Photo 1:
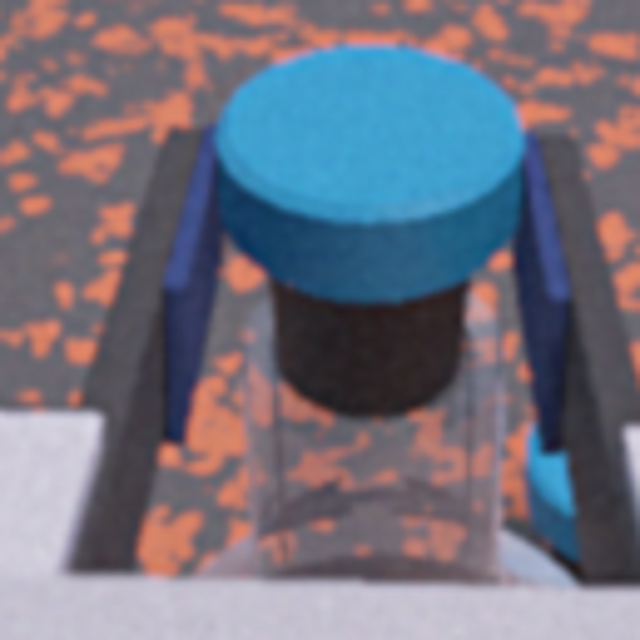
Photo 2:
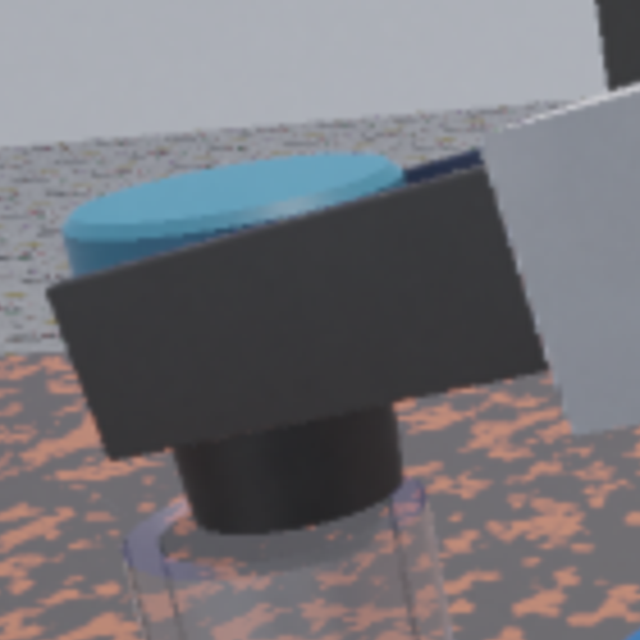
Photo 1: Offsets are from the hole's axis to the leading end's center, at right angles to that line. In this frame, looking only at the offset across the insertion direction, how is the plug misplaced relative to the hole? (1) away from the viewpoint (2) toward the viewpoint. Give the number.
2

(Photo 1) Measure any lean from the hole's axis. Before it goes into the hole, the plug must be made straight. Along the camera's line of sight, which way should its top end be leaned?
Toward the camera
